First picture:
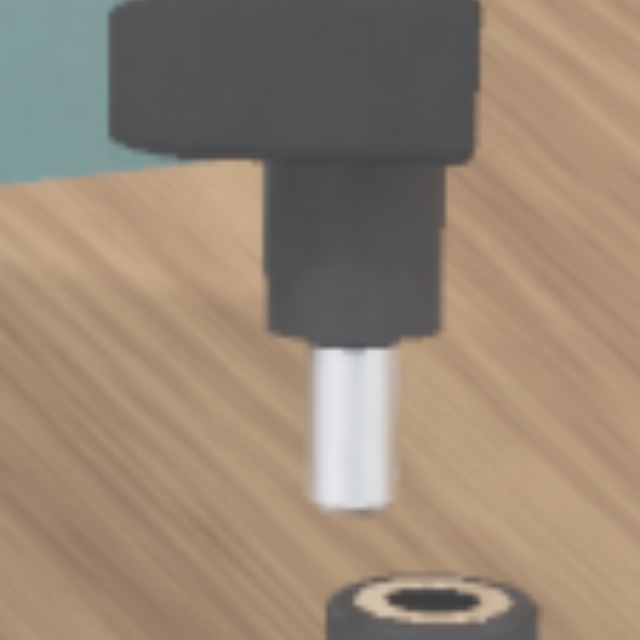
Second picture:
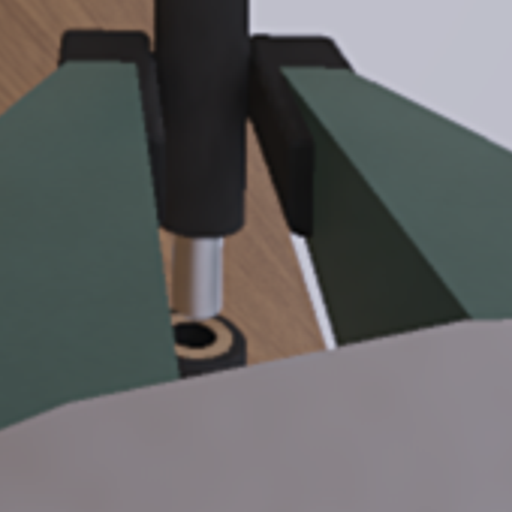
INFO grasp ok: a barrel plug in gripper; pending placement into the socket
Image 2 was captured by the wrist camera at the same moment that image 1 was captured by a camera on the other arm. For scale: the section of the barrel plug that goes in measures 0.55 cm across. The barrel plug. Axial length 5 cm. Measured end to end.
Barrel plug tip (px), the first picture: [352, 509]
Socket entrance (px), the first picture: [432, 600]
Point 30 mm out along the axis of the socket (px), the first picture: [439, 99]
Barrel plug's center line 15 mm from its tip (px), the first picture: [353, 261]
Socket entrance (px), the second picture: [192, 335]
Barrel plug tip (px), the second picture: [195, 311]
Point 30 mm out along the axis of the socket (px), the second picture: [196, 85]
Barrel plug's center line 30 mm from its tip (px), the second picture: [200, 50]
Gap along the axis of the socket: 5.6 mm
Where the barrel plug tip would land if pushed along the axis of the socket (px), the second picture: [195, 359]
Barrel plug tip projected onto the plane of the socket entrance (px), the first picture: [351, 600]

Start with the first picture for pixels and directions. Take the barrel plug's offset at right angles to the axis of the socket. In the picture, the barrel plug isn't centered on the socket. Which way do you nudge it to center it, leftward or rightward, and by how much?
Rightward, 4.9 mm

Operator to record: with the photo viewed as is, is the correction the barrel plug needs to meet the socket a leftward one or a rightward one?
Rightward

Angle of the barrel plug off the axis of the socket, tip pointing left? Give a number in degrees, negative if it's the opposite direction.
0
